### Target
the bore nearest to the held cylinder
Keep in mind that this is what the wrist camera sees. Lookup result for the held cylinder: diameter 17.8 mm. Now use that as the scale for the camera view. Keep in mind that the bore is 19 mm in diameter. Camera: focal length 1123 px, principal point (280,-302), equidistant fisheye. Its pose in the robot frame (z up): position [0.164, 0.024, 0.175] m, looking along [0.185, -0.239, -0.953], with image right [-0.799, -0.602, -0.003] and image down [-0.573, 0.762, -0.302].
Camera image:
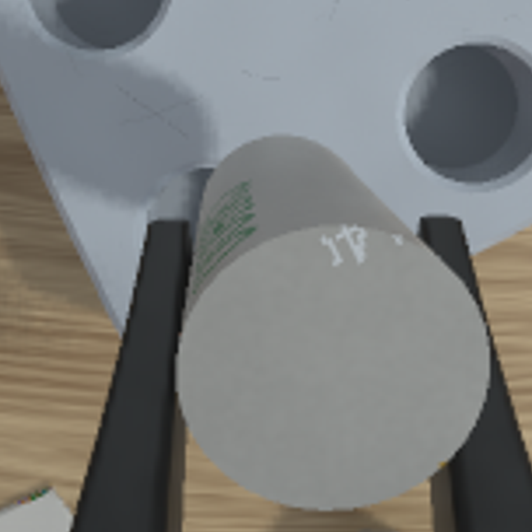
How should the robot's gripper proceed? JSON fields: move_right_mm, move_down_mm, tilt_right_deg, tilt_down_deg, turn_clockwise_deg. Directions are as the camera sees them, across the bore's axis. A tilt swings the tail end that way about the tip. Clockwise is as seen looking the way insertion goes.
{"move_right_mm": -8.8, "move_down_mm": 6.9, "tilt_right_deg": -3, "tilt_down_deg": 0, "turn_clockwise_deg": 0}
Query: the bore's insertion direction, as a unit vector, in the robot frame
[0.00, 0.00, -1.00]
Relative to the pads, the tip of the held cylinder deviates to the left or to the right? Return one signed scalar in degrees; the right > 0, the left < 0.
-2.8
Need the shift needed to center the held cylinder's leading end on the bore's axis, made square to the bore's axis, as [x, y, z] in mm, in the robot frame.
[2.8, 10.8, 0.0]
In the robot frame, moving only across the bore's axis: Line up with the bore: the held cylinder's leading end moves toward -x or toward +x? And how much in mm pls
+x, 3 mm
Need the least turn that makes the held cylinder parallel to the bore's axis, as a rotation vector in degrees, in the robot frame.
[-2, 2, 0]
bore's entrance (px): (214,238)
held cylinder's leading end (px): (282,213)
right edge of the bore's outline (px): (288,238)
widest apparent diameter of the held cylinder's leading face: 162 px
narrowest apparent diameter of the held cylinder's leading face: 154 px
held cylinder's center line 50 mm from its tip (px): (318,323)
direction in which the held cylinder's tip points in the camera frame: [-0.05, 0.30, 0.95]
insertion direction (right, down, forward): [0.00, 0.30, 0.95]
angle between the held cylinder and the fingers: 47.0°
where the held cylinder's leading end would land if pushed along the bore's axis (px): (282,187)
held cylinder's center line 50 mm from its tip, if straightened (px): (281,321)
